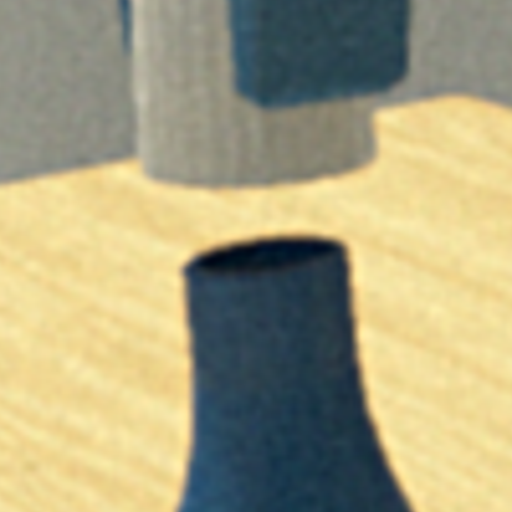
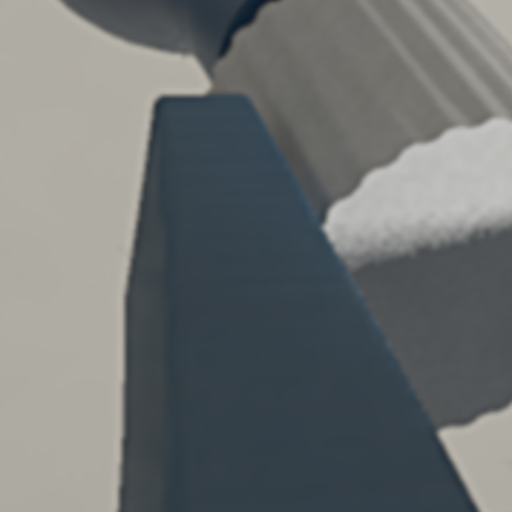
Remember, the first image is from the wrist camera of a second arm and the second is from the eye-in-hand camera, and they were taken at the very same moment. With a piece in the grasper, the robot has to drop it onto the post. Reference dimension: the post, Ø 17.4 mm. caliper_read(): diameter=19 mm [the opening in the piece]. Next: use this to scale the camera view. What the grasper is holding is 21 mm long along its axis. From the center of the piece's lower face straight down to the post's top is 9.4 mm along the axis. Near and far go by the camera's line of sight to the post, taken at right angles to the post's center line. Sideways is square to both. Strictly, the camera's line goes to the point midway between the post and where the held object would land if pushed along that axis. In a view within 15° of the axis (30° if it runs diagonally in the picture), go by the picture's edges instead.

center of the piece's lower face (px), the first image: (260, 164)
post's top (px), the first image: (265, 254)
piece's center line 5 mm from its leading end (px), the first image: (257, 114)
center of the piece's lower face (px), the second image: (353, 115)
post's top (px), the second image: (321, 60)
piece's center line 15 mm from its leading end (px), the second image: (427, 232)
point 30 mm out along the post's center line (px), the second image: (479, 271)
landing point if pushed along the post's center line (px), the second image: (311, 60)
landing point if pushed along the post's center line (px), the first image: (268, 256)
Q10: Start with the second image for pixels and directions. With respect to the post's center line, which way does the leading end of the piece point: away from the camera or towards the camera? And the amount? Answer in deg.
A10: 1.2° towards
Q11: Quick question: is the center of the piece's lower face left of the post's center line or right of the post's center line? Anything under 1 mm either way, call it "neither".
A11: neither
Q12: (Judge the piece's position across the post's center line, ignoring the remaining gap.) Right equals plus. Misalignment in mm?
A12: -1 mm
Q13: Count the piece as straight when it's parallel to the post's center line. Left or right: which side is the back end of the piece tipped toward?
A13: Left
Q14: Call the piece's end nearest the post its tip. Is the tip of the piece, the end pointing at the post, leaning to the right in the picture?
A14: Yes
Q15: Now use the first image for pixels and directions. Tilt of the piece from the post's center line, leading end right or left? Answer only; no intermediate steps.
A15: left
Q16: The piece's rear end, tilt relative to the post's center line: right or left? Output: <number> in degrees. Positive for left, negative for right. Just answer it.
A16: -2.6
